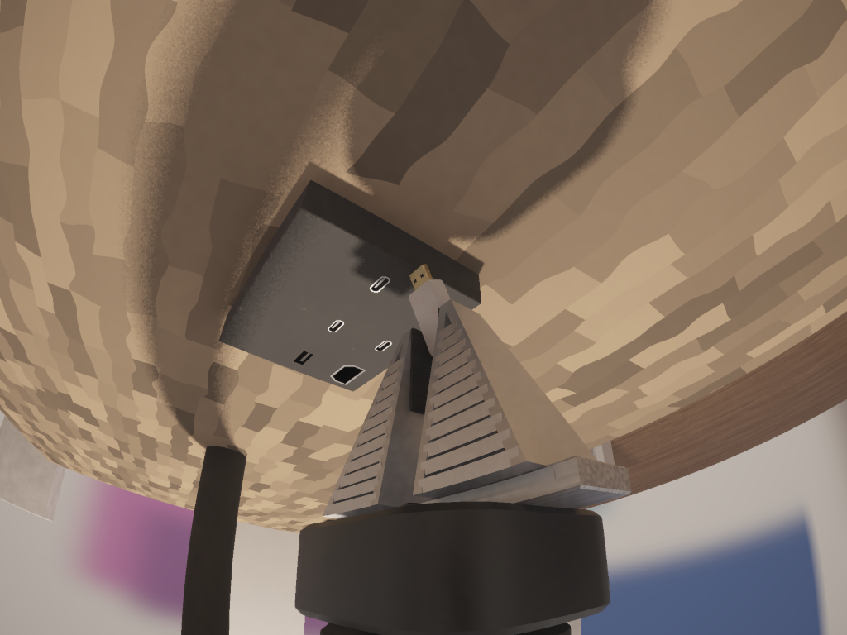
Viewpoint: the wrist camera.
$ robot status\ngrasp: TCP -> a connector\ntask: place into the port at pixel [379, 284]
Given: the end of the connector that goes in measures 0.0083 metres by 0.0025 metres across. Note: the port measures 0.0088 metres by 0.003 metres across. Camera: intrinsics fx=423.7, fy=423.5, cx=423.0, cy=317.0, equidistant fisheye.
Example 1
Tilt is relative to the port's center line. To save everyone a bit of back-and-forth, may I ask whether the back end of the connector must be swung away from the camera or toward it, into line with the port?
Toward
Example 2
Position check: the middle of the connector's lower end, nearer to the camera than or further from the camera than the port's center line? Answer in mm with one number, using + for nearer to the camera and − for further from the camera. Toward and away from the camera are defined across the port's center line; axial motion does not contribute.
+9.5
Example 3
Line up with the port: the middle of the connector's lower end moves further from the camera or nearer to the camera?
further
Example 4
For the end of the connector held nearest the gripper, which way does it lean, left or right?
right
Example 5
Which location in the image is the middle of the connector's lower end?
[417, 270]
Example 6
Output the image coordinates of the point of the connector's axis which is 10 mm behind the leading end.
[428, 296]
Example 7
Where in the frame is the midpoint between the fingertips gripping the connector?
[440, 324]
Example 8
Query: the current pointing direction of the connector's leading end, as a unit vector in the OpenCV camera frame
[-0.35, -0.89, 0.28]
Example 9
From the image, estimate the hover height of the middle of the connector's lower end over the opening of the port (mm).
0.7
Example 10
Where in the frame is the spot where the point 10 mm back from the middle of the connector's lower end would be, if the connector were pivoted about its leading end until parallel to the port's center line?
[417, 292]
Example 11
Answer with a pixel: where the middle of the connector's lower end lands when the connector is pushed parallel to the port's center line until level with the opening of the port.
[417, 268]
